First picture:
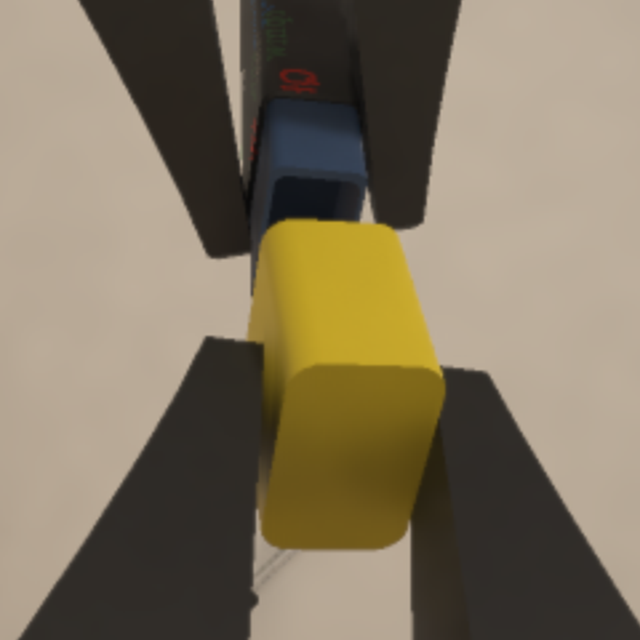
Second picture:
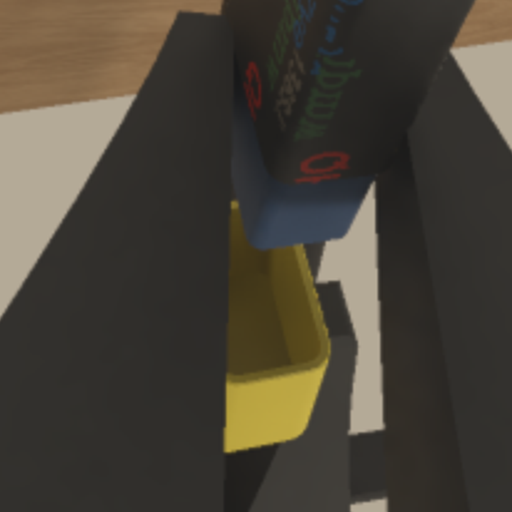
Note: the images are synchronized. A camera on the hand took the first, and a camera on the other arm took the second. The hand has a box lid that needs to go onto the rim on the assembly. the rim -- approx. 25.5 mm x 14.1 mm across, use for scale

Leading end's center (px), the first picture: [317, 313]
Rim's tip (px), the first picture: [307, 241]
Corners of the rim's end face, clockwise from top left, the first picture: [271, 164], [370, 174], [340, 312], [249, 304]
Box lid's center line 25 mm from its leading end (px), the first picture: [346, 448]
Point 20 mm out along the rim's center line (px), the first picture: [314, 330]
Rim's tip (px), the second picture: [279, 159]
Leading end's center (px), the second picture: [253, 285]
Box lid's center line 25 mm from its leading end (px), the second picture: [240, 353]
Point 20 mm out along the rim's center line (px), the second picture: [254, 227]
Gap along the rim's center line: 24.7 mm
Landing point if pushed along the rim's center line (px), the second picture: [285, 205]
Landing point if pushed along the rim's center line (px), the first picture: [309, 202]
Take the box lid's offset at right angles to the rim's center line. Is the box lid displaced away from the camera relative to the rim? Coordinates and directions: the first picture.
No
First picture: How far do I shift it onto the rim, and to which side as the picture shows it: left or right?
0.7 mm to the left
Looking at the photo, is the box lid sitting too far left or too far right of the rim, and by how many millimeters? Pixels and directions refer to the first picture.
Too far right, 0.7 mm
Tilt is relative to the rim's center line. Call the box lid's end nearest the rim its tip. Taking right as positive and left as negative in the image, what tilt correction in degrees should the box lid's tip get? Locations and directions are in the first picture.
4.7°
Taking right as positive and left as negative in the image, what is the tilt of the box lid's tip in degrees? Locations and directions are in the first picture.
-4.7°
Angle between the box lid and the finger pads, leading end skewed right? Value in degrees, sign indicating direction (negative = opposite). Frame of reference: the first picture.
-8.3
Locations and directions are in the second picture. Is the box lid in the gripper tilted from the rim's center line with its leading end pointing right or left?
Left
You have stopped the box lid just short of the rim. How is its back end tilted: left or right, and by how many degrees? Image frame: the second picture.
Right, 4.9°
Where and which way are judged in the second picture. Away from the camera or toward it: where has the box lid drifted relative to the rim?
Toward it
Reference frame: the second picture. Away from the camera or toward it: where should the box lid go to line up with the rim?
Away from it
